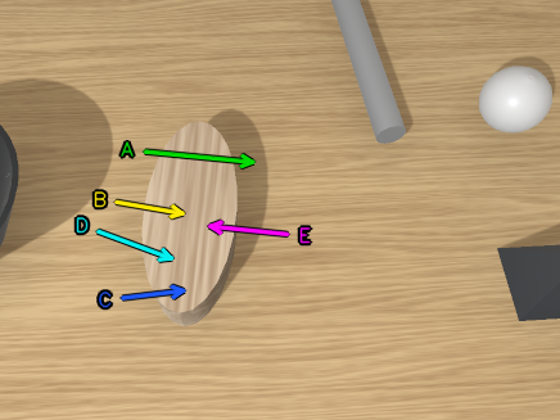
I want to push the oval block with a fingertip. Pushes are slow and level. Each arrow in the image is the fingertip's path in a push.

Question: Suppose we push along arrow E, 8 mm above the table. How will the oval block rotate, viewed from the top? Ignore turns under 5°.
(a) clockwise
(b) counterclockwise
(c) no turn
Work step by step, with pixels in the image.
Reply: The push goes from [287, 234] to [210, 226].
In the image, it goes mostly left.
The center of mass is at [192, 218]. Projected to the push's height, it's at [193, 223].
The push's line passes through the center of mass.
Pushing left, through the center of mass, slides it with almost no turn.
Answer: c
